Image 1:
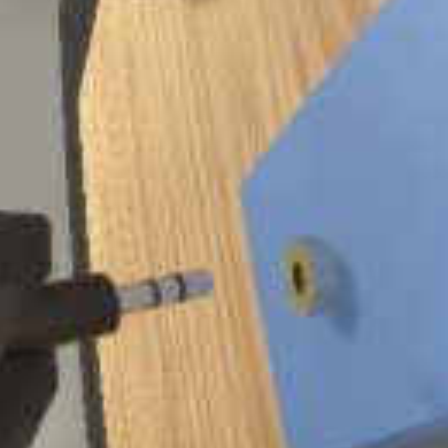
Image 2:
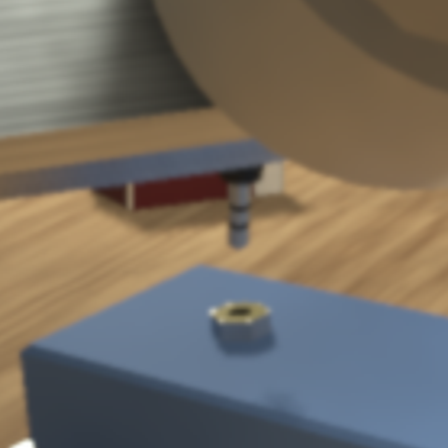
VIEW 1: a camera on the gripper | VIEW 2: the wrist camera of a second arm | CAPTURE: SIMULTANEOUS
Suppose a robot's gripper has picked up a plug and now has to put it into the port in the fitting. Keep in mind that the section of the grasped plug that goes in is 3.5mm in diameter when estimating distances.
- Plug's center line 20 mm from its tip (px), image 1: x=58, y=313
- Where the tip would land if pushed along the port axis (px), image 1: x=298, y=271
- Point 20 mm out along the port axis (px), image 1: x=138, y=295
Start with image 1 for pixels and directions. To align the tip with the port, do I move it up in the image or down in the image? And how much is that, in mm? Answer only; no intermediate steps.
Down, 0.8 mm
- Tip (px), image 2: x=238, y=244
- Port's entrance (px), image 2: x=240, y=312
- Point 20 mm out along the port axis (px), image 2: x=229, y=195
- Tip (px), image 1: x=208, y=281
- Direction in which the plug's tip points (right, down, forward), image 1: [0.74, -0.14, 0.66]
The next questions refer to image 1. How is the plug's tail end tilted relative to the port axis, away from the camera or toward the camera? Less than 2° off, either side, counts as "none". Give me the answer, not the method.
Toward
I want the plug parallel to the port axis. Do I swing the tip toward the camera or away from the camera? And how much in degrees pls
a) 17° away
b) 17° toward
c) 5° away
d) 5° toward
b
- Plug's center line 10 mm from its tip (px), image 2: x=240, y=193
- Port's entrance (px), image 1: x=298, y=277
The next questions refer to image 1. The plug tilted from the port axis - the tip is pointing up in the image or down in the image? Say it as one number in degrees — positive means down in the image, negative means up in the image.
-5
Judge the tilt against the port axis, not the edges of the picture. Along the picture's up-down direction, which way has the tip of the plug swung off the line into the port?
Upward
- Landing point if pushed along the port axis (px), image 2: x=243, y=310
